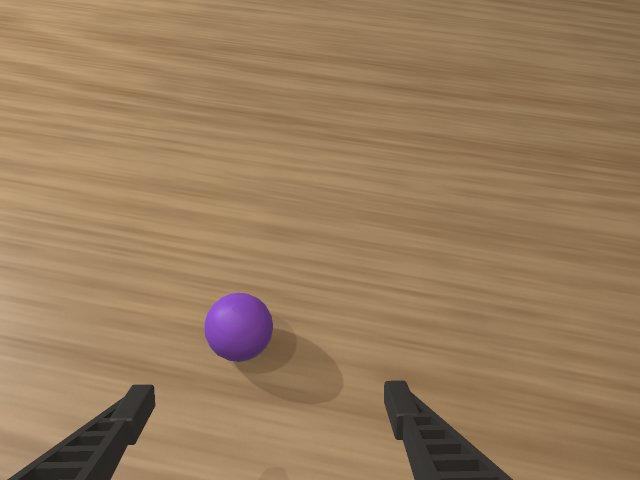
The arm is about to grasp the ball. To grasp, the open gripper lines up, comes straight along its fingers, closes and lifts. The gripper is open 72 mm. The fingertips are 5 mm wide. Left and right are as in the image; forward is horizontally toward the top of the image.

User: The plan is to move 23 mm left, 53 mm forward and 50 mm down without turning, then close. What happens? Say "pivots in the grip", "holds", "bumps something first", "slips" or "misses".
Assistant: holds

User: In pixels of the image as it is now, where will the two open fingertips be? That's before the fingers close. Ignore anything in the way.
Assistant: (150, 325) and (311, 323)
